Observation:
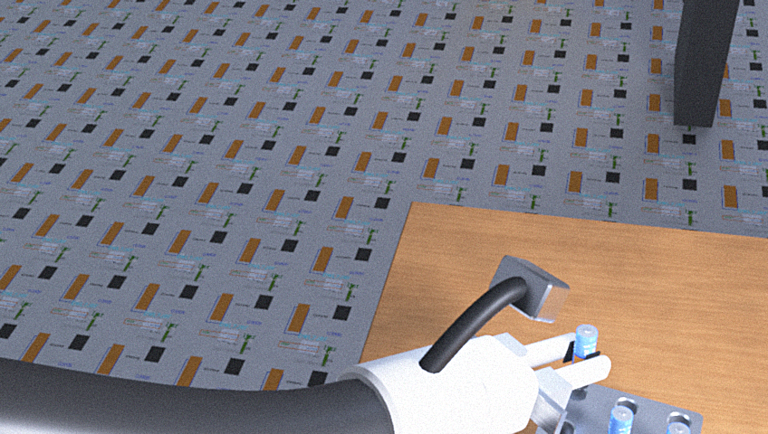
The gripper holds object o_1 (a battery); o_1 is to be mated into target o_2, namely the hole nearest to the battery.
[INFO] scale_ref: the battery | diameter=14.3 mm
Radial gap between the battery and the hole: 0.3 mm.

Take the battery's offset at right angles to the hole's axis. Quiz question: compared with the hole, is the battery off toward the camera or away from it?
Toward it

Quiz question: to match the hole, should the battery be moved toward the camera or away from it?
Away from it

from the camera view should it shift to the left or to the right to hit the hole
to the left
